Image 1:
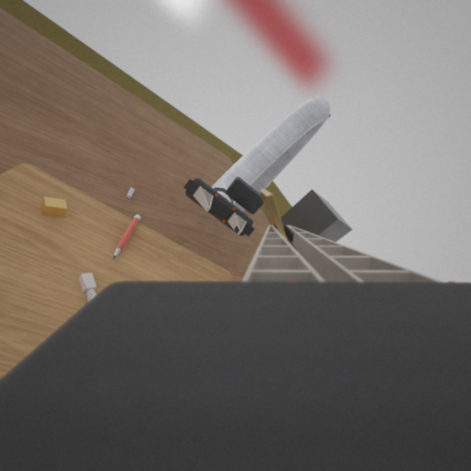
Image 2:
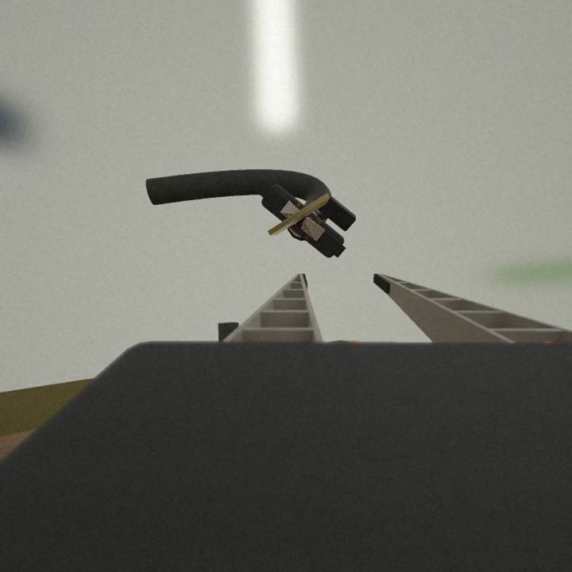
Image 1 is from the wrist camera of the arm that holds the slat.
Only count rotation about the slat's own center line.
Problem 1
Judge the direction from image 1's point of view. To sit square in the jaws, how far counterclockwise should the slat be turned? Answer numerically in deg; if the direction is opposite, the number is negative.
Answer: -20
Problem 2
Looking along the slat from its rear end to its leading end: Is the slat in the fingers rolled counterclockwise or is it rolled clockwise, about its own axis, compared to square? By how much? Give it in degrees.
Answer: 20° counterclockwise
